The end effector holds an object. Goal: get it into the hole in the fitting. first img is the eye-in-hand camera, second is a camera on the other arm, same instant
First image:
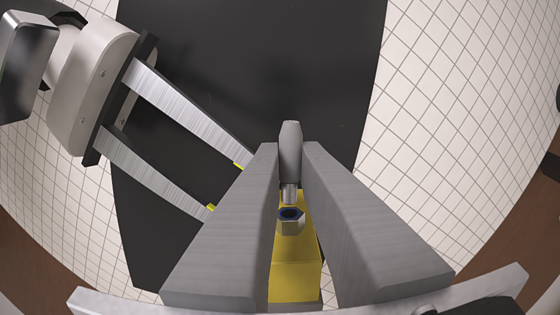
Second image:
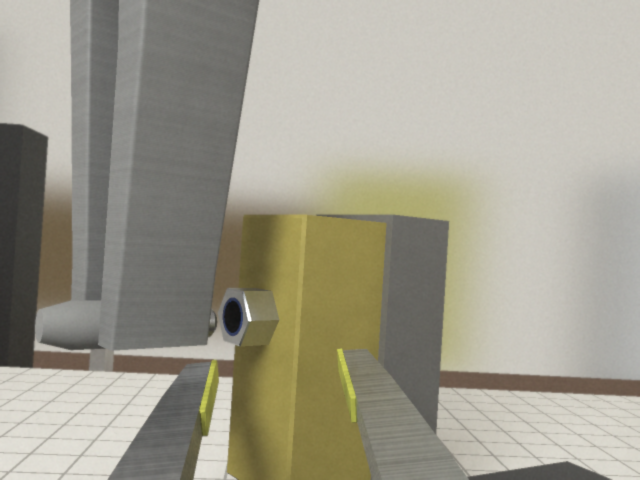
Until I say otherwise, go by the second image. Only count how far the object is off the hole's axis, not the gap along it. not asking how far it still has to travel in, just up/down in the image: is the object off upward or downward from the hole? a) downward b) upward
a
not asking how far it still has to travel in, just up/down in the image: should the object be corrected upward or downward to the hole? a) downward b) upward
b
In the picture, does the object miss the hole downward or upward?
It misses downward in the picture.
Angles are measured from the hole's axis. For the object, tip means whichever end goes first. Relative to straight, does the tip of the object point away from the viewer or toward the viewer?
toward
